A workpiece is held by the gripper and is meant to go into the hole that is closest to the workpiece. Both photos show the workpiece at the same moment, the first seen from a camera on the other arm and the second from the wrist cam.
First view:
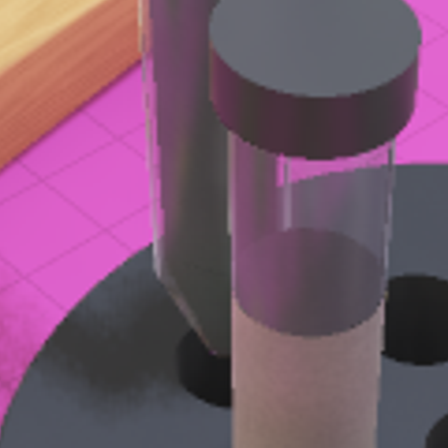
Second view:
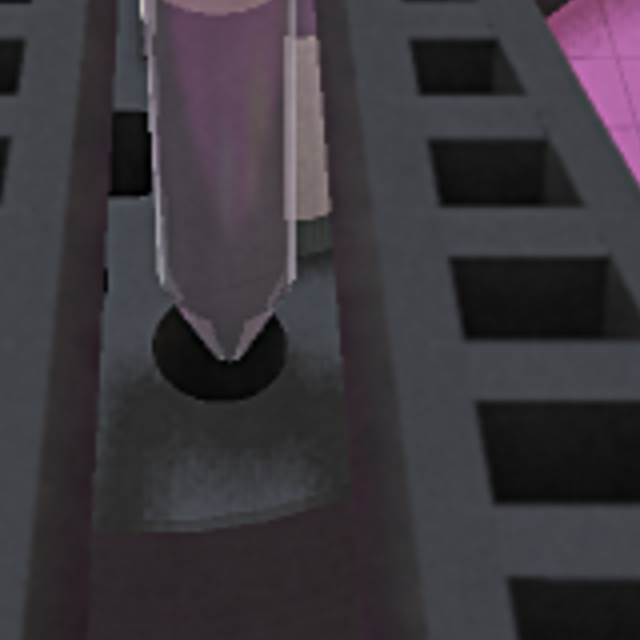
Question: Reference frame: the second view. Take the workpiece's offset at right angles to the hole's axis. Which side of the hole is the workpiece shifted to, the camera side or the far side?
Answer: The camera side, 1.5 mm.
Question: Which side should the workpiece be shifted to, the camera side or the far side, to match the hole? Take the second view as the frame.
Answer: The far side, 1.5 mm.
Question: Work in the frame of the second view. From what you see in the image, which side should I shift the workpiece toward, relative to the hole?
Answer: The left
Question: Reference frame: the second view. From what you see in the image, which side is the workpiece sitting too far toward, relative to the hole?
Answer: The right
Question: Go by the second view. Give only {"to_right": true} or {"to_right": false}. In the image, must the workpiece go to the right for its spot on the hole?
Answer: {"to_right": false}
